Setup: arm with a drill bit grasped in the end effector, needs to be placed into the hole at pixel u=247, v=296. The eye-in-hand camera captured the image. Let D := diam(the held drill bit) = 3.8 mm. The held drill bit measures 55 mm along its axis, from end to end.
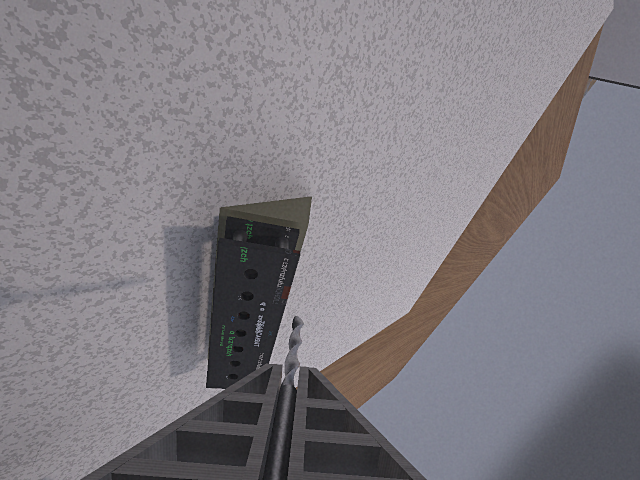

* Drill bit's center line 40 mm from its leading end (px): (282, 432)

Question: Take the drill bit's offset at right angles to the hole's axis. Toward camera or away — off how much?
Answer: 4.1 mm toward the camera.

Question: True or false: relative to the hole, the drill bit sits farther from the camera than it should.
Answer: False

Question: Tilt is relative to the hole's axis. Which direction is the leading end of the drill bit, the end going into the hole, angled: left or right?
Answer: right

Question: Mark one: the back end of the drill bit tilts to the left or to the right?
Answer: left
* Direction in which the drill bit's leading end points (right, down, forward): [0.00, -0.23, 0.97]
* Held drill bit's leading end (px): (298, 320)

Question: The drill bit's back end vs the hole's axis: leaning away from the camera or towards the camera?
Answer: Towards

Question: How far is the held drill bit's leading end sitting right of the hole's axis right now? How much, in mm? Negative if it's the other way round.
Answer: 17.9

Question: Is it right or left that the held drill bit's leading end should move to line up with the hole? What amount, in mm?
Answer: Left, 17.9 mm
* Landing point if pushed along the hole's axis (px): (297, 290)
